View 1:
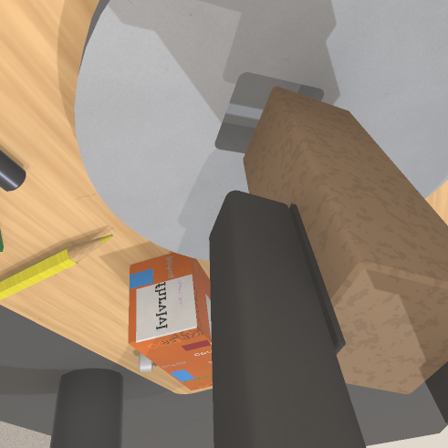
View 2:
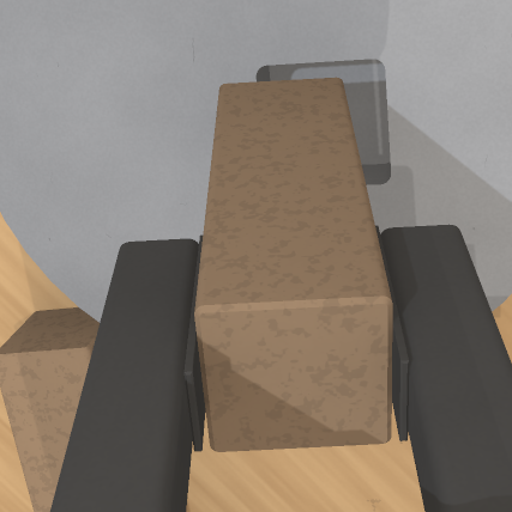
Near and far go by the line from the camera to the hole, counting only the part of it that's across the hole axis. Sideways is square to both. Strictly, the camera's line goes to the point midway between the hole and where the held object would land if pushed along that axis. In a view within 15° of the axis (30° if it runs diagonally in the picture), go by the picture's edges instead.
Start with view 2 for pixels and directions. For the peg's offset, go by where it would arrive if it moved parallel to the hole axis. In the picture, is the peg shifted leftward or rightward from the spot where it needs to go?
It's shifted leftward.
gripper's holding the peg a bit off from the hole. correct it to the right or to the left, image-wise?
to the right
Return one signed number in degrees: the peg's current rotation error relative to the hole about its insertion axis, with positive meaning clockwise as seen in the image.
3
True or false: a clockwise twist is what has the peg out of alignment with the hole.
True
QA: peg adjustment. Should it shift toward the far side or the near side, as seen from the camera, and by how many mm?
Near side, 4.6 mm
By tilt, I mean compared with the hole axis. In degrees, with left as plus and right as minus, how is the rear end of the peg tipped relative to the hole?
-14°
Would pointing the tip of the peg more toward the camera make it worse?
Yes
